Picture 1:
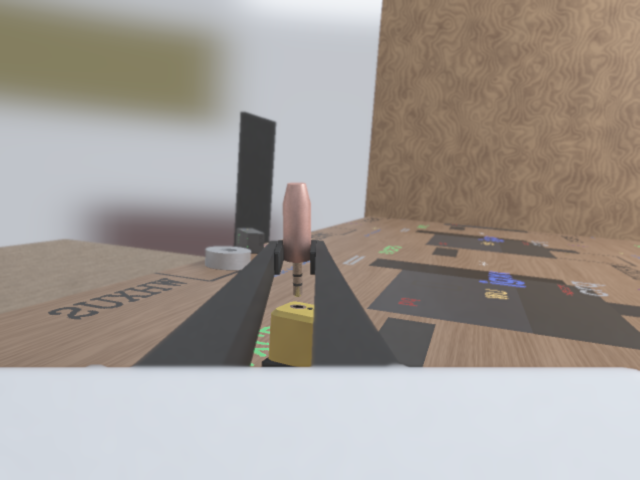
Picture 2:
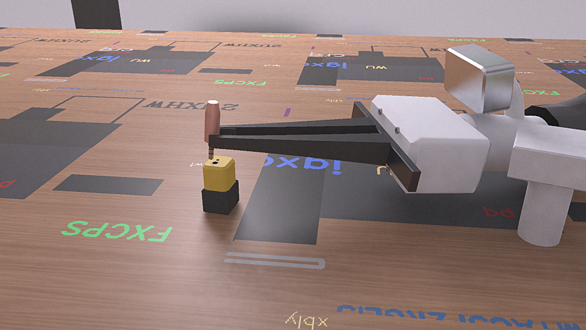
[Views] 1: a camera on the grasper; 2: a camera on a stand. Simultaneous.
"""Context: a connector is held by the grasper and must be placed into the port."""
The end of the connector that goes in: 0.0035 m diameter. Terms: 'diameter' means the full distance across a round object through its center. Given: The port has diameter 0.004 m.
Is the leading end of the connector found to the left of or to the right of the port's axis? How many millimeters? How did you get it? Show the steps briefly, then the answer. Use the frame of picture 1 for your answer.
Bottom at (297, 295), port at (298, 306)
Gap along the axis ≈ 3.5 mm
Pushed straight in, it lands at (297, 304)
Its miss has a component of 1.3 px to the left
Scale that way ≈ 2.72 px/mm
Offset = 1.3 / 2.72 = 0.5 mm
Final answer: 0.5 mm left
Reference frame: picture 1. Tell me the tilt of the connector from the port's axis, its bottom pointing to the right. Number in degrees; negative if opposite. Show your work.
Bottom at (297, 295)
30 mm back along its center line: (296, 215)
If it were straight, that would be at (303, 215)
The difference has a component of 6.1 px to the left
At about 2.78 px/mm, that's 6.1 / 2.78 = 2.2 mm
Its upper end leans asin(2.2 / 30) = 4° that way, so its bottom points to the right
Final answer: 4
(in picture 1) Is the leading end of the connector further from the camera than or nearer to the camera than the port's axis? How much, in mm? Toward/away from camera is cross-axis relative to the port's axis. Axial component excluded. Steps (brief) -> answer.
Picture 1: bottom at (297, 295), port at (298, 306)
Picture 2: bottom at (210, 158), port at (215, 162)
Let g be the gap along the axis, d the offset away from picture 1's camera, and s the offset to the right in picture 1
s ≈ -0.5 mm
In picture 1 it looks 4.0 mm out along the axis: 0.97 g + 0.26 d = 4.0
In picture 2 it looks -2.7 mm across the axis (right is positive): -1.0 d - 0.04 s = -2.7
Solving: g = 3.4 mm, d = 2.7 mm
Final answer: 2.7 mm further
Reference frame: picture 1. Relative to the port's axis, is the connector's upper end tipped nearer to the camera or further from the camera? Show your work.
If it were straight, the connector would be seen about 76° from end-on
It's seen about 71° from end-on
Its upper end leans 76 - 71 = 5° nearer to the camera, so its bottom points further from the camera
Final answer: Nearer
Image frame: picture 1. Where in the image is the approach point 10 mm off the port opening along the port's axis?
(300, 280)
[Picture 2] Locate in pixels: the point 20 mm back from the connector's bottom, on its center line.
(211, 132)
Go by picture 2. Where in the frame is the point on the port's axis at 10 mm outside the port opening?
(214, 149)
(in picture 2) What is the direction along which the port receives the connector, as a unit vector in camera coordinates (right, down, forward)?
[0.00, 0.91, 0.42]
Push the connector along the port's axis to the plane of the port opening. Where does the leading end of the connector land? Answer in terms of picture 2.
(211, 163)
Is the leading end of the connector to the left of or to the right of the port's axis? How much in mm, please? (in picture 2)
2.7 mm left
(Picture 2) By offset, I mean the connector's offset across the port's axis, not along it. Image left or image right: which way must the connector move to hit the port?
Image right
